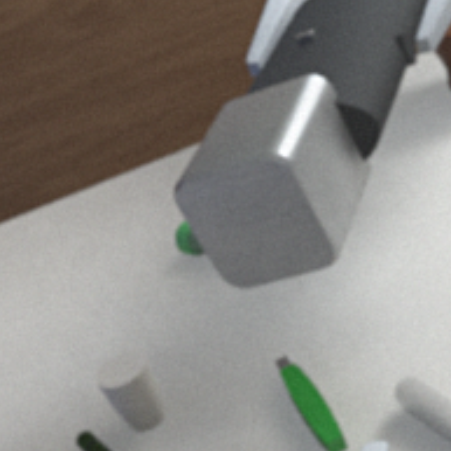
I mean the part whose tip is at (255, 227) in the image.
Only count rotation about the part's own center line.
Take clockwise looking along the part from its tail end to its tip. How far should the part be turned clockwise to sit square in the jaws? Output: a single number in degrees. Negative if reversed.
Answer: -11
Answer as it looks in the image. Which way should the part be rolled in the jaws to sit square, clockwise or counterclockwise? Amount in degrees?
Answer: 11° clockwise
